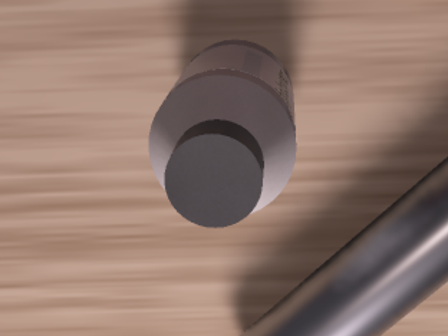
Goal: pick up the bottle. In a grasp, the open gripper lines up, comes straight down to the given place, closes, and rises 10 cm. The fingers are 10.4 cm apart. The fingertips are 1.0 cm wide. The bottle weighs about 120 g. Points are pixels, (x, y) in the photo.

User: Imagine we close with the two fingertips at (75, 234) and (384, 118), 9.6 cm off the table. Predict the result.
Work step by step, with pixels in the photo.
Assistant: Way in: clear.
The fingers overlap it by 2.0 cm from their tips.
Width at the pads: 2.8 cm
Once gripped, the pads press on it about 35° from head-on.
Weight: about 120 g
Center of mass: (228, 125), 0.5 cm horizontally from the middle of where it's gripped
The pads can hold that.
Answer: It's held firmly, and lifts cleanly.
